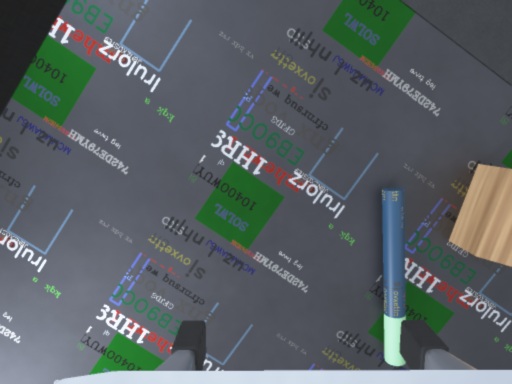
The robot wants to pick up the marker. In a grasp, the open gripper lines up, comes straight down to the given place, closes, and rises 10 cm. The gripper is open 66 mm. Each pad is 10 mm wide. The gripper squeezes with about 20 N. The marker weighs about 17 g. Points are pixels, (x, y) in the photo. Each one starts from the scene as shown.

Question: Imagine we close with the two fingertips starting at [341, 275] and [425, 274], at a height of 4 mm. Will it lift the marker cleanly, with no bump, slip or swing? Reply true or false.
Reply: true

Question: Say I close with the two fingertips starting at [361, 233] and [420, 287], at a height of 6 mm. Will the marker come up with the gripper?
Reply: Yes.

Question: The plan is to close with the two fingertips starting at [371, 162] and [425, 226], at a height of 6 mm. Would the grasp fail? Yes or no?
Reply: Yes

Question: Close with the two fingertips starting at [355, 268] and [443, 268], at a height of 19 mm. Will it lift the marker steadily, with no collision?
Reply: No

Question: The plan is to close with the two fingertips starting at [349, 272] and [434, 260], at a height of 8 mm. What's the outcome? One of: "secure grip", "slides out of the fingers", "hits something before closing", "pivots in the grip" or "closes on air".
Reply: secure grip

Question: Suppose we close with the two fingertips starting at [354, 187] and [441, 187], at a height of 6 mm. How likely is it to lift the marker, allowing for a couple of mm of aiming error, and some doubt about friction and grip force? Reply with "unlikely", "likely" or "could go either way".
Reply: likely
